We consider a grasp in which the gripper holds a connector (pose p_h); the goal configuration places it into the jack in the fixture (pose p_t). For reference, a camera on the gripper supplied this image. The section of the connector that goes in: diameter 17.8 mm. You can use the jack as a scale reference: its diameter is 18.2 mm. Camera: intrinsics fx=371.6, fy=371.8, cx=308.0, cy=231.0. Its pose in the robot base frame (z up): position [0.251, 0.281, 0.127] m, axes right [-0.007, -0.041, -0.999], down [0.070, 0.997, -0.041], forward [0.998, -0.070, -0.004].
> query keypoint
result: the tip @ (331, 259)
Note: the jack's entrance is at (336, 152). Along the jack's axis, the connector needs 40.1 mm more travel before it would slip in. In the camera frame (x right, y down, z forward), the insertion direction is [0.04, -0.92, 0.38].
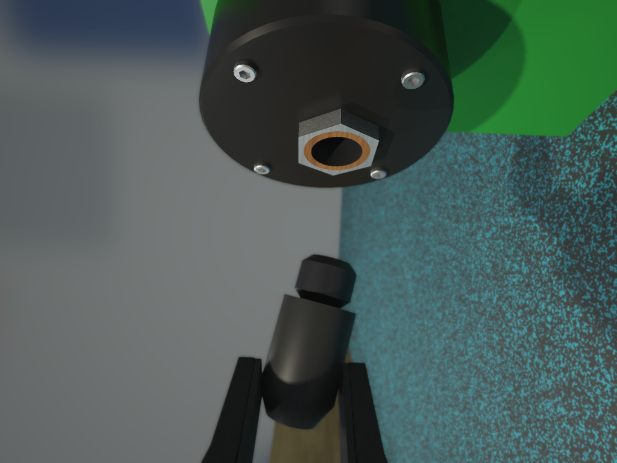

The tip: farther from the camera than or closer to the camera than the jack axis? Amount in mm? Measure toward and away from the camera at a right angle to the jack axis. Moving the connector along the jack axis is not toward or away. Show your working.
Tip at (331, 259), jack at (336, 152)
Gap along the axis ≈ 40.1 mm
Pushed straight in, it lands at (332, 152)
Its miss has a component of 0.4 px farther from the camera
Scale that way ≈ 1.63 px/mm
Offset = 0.4 / 1.63 = 0.2 mm
Answer: 0.2 mm farther
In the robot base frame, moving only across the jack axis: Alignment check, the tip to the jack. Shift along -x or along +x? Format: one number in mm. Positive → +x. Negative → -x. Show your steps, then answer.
Move right ≈ 1.4 mm, along [-0.07, -0.02, -1.00]
Move farther from the camera ≈ -0.3 mm, along [0.95, 0.32, -0.08]
x: 1.4 × -0.07 + -0.3 × 0.95 = -0.4 mm
Answer: -0.4
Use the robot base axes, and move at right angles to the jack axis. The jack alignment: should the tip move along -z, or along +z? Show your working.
Move right ≈ 1.4 mm, along [-0.07, -0.02, -1.00]
Move farther from the camera ≈ -0.3 mm, along [0.95, 0.32, -0.08]
z: 1.4 × -1.0 + -0.3 × -0.08 = -1.4 mm
Answer: -z
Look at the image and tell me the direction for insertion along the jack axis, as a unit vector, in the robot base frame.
[0.32, -0.95, 0.00]
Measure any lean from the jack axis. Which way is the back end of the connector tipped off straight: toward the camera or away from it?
The back end is tipped away from the camera.
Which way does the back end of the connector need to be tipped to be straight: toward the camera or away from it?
The back end needs to be tipped toward the camera.
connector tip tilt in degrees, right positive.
14
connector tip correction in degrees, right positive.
-14
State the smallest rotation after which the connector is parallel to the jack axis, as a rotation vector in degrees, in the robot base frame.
[-12, -4, 11]
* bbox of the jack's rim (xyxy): [311, 136, 362, 166]
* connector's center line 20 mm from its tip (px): (315, 322)
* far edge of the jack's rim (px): (336, 166)
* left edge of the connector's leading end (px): (312, 255)
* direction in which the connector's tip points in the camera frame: [0.26, -0.95, 0.19]
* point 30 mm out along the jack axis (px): (335, 230)
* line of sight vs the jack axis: 55 degrees
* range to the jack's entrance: 13.6 cm
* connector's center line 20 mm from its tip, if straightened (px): (330, 324)
